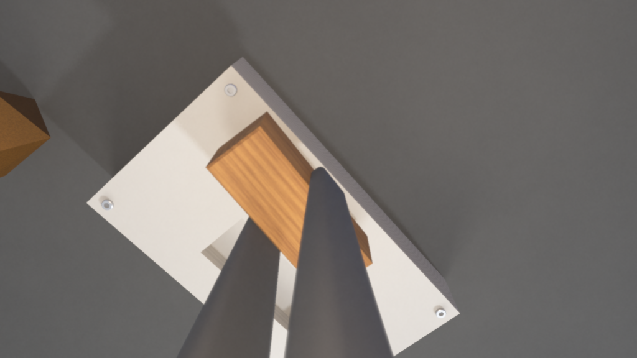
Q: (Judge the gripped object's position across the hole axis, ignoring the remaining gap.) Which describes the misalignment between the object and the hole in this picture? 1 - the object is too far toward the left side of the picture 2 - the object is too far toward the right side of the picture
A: 2
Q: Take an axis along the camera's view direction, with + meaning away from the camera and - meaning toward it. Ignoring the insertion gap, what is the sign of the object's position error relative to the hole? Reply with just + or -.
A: -
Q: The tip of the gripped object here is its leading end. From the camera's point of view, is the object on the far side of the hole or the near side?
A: The near side
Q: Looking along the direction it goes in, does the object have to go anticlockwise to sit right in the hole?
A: Yes
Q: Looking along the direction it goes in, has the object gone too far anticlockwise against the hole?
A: No
